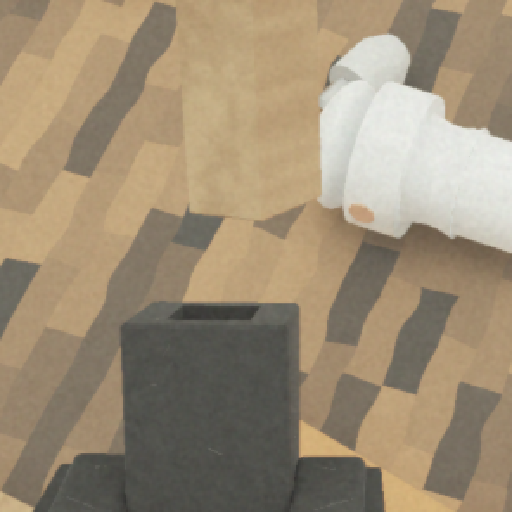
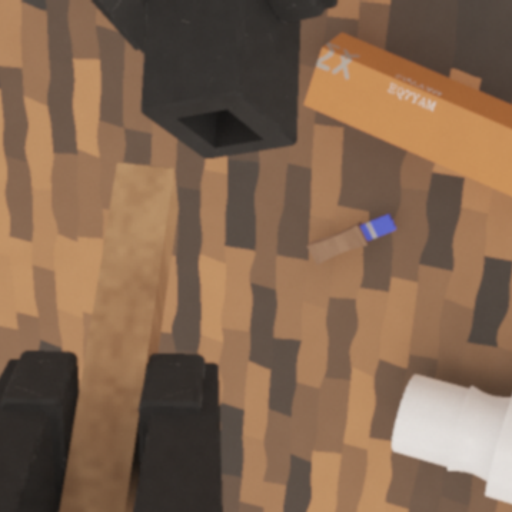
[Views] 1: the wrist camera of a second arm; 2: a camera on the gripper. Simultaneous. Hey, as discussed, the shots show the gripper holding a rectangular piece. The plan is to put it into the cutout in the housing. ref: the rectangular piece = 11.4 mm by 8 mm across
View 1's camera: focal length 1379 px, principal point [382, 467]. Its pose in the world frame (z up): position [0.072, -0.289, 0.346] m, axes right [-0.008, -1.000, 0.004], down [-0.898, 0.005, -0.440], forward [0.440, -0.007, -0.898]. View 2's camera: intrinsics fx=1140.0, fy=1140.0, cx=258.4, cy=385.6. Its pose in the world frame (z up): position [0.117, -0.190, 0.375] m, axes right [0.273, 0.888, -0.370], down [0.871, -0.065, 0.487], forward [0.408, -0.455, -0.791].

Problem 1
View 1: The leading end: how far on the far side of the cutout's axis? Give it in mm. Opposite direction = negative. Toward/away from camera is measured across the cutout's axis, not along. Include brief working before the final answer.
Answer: View 1: leading end at [257, 205], cutout at [215, 312]
View 2: leading end at [149, 185], cutout at [220, 129]
Let g be the gap along the axis, d the offset away from view 1's camera, and s the offset to the right in view 1
s ≈ 4.5 mm
In view 1 it looks 10.4 mm out along the axis: 0.99 g + 0.12 d = 10.4
In view 2 it looks -10.0 mm across the axis (right is positive): 0.59 d - 0.81 s = -10.0
Solving: g = 11.8 mm, d = -10.8 mm
Answer: -10.8
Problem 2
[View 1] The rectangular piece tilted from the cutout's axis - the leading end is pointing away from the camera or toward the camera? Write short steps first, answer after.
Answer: If it were straight, the rectangular piece would be seen about 87° from end-on
It's seen about 77° from end-on
Its rear end leans 87 - 77 = 10° toward the camera, so its leading end points away from the camera
Answer: Away
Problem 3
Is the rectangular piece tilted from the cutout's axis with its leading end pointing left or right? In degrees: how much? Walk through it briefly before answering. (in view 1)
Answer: Leading end at [257, 205]
10 mm back along its center line: [252, 100]
If it were straight, that would be at [256, 99]
The difference has a component of 3.9 px left
At about 10.53 px/mm, that's 3.9 / 10.53 = 0.4 mm
Its rear end leans asin(0.4 / 10) = 2° that way, so its leading end points right
Answer: Right, 2°
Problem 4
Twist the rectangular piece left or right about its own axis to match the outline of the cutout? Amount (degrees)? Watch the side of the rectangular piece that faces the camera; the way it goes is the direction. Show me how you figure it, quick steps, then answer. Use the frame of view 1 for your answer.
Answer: Across its leading end, its midline runs from [222, 201] to [292, 209]
Matched to the cutout, that would run from [216, 205] to [298, 205]
So it's rolled about 27° left
Answer: Right, 27°
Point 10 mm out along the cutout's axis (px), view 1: [213, 217]
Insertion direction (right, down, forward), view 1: [-0.01, 0.97, 0.23]
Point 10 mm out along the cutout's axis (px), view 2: [218, 192]
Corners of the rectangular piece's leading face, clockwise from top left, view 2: [117, 161], [174, 167], [178, 207], [125, 202]
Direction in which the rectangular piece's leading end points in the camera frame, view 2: [0.10, -0.93, 0.35]
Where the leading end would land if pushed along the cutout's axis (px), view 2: [153, 108]
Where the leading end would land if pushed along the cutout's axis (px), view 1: [258, 325]
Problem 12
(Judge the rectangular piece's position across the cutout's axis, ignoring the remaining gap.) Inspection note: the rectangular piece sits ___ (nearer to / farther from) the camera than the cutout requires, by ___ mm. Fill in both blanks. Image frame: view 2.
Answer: Nearer to, 5.9 mm
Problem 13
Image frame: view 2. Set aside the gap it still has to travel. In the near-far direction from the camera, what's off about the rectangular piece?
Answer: It's too near the camera.
